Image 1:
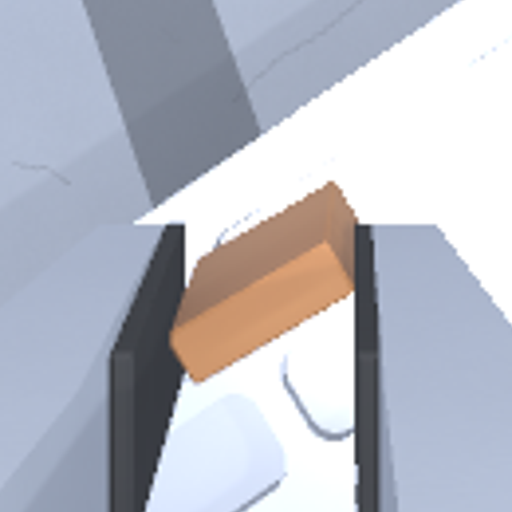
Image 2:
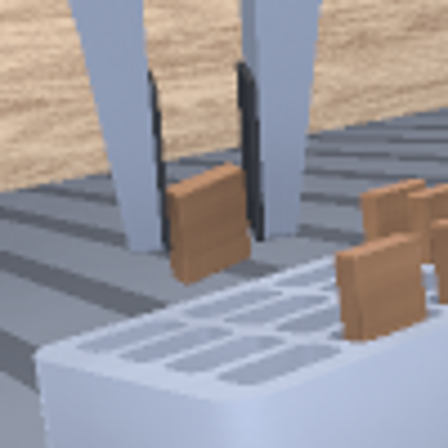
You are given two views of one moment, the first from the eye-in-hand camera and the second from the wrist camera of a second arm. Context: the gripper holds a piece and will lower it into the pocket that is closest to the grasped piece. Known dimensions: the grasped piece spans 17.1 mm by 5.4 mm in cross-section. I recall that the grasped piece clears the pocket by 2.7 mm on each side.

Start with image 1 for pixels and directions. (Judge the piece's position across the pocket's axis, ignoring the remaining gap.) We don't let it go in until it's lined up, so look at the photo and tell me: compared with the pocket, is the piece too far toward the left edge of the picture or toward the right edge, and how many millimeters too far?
Toward the left edge, 3.1 mm
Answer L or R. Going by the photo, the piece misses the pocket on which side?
L
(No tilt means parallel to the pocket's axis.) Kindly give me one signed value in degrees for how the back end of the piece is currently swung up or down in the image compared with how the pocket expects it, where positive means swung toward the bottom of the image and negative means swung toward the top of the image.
+17°
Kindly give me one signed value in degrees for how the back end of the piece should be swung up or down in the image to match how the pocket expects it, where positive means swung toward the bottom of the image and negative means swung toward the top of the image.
-17°
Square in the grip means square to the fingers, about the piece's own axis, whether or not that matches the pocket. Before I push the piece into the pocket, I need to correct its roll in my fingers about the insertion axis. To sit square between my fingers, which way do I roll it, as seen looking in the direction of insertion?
Clockwise
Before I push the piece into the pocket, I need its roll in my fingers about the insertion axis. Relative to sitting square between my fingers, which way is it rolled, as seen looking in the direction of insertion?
Counterclockwise
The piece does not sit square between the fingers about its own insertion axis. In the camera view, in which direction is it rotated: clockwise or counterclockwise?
Counterclockwise
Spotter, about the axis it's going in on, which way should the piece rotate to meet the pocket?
Counterclockwise
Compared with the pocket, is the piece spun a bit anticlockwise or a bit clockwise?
clockwise
